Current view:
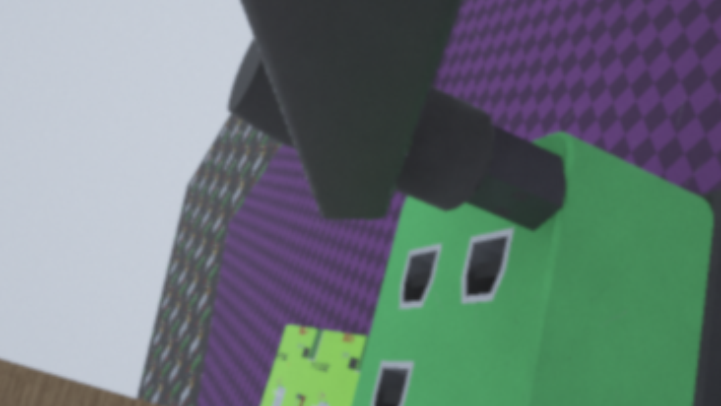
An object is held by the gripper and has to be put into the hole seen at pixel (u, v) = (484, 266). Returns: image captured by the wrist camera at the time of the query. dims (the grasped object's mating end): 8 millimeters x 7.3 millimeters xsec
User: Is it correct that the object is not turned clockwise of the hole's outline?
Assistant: Yes

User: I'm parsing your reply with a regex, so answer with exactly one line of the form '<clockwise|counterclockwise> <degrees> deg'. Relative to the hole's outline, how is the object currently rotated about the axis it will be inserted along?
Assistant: counterclockwise 26 deg

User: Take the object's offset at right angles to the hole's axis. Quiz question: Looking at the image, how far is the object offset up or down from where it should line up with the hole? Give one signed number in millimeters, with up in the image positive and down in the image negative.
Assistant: +11.3 mm

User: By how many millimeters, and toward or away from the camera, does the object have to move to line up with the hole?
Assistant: 7.9 mm away from the camera.

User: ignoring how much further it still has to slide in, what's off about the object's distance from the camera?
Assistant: it's too close

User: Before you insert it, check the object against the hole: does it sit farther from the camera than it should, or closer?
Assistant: Closer
